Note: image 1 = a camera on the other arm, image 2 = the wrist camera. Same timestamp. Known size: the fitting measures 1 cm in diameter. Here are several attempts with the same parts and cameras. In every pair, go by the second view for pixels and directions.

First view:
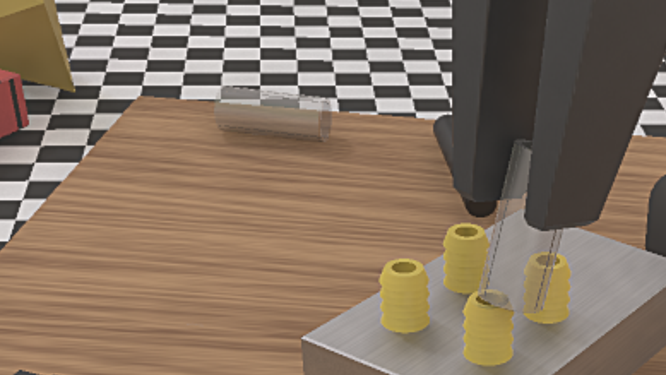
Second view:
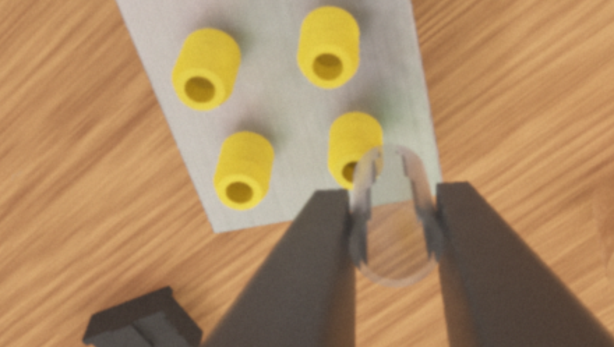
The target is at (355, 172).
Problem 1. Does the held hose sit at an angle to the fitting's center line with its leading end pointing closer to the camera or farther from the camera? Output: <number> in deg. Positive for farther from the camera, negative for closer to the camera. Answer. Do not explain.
+18
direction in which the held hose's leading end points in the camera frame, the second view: [-0.07, -0.32, 0.94]

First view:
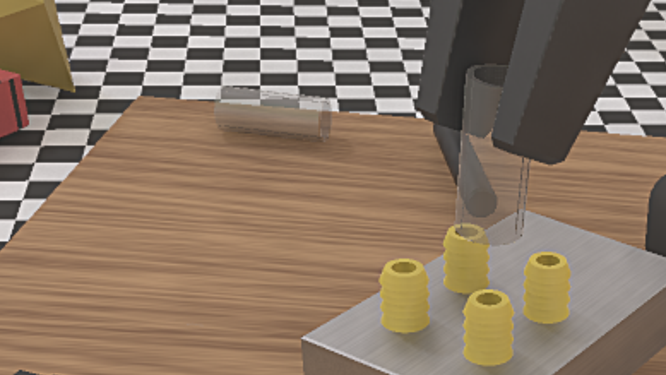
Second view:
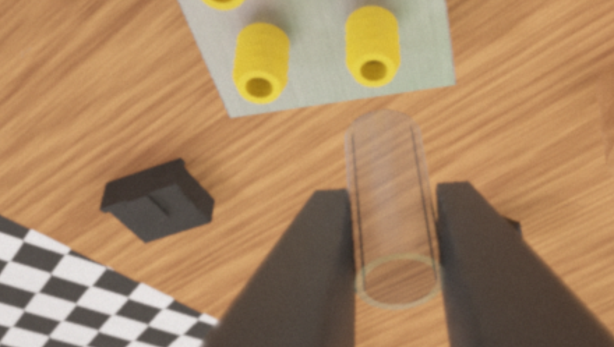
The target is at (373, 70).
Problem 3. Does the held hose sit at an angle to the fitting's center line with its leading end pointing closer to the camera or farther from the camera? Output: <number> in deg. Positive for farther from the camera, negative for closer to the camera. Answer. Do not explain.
+3
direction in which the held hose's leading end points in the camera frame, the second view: [-0.12, -0.72, 0.69]

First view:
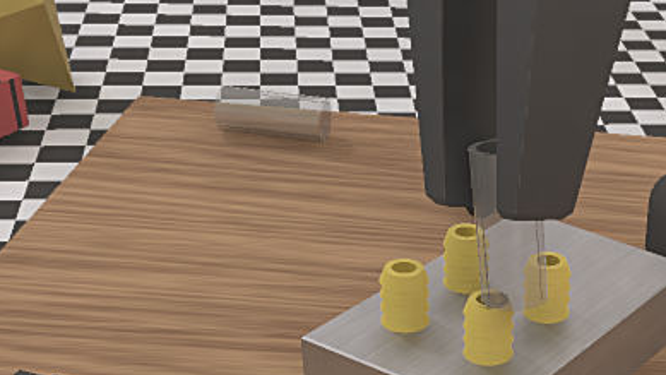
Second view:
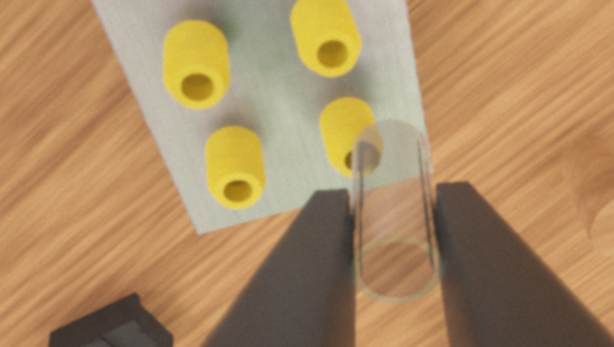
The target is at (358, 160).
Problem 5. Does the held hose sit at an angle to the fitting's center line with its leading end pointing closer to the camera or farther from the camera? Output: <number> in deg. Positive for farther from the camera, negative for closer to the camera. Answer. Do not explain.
+5
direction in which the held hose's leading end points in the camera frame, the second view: [-0.07, -0.59, 0.80]

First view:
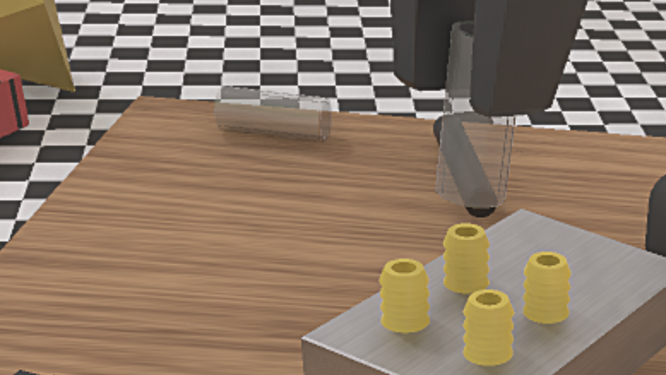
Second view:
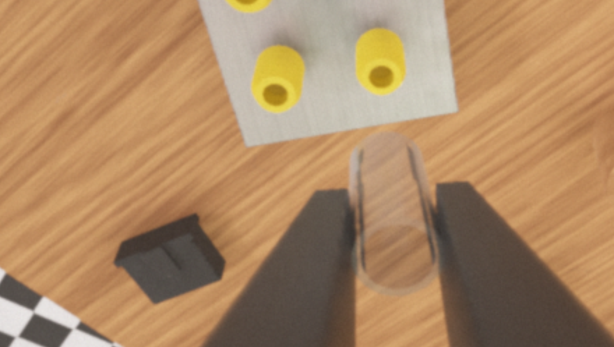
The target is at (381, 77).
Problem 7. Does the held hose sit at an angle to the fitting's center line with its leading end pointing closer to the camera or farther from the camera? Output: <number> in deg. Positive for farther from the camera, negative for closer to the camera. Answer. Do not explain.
+7
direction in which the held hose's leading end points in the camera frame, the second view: [-0.10, -0.46, 0.88]

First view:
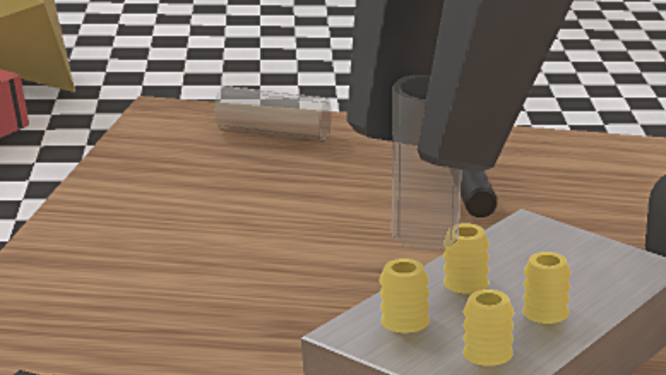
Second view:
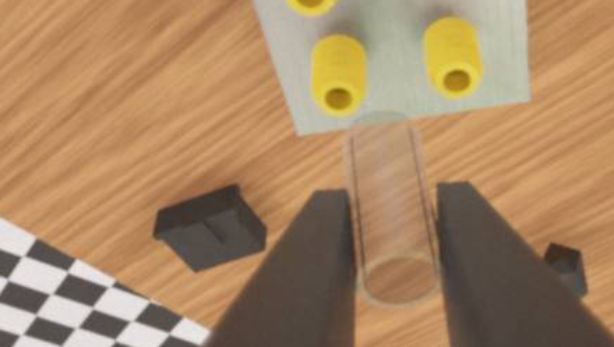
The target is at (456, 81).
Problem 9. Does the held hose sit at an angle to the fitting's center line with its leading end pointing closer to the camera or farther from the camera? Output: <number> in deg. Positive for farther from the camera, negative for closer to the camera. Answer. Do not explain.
0
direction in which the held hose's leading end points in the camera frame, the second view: [-0.13, -0.71, 0.70]
